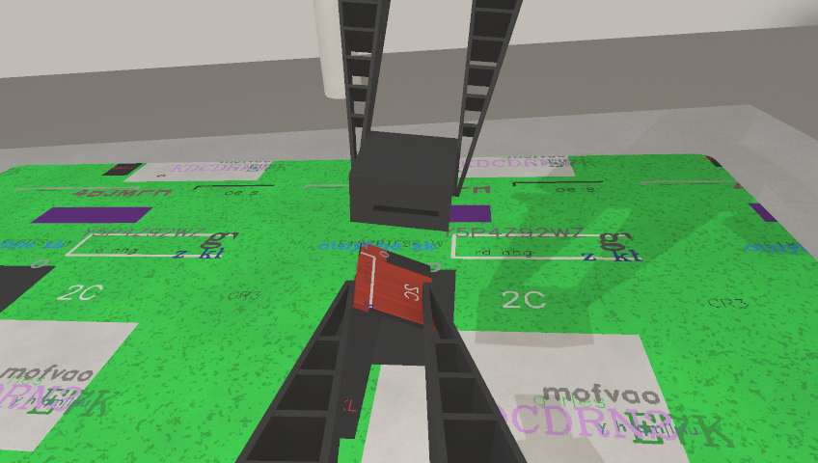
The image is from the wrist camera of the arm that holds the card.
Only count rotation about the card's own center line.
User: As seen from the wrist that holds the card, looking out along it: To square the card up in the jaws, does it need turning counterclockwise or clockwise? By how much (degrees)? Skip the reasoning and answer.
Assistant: counterclockwise, 21°
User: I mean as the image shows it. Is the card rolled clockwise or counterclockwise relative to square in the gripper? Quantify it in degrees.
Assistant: clockwise, 21°
